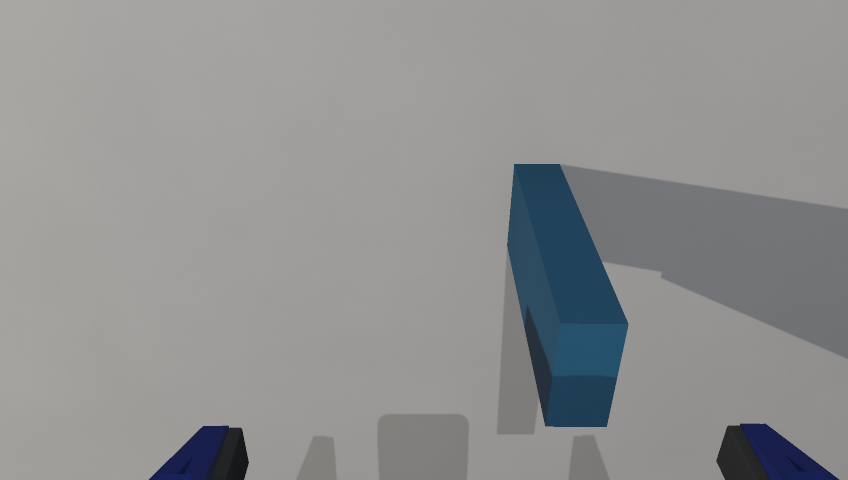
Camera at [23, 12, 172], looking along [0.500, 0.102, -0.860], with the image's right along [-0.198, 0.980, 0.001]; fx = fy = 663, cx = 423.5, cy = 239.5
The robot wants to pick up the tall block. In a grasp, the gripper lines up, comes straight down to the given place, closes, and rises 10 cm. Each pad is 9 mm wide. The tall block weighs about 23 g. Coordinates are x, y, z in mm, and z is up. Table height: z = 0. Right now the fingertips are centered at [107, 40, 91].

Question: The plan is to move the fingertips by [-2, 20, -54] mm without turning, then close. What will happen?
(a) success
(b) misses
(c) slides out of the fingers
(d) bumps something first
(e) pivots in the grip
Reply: a
